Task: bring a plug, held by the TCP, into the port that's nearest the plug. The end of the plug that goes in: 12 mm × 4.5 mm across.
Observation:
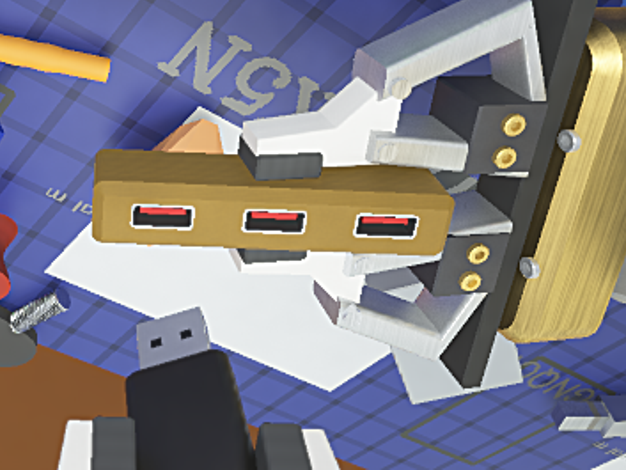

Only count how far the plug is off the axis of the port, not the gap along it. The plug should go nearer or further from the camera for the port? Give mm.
Nearer, 4.5 mm.
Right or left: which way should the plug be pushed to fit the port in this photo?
It should be pushed to the right.
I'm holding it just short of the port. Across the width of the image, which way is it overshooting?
To the left.
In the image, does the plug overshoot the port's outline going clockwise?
No.
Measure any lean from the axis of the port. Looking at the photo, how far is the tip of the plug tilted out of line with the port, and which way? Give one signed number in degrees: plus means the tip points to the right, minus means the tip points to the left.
-2°
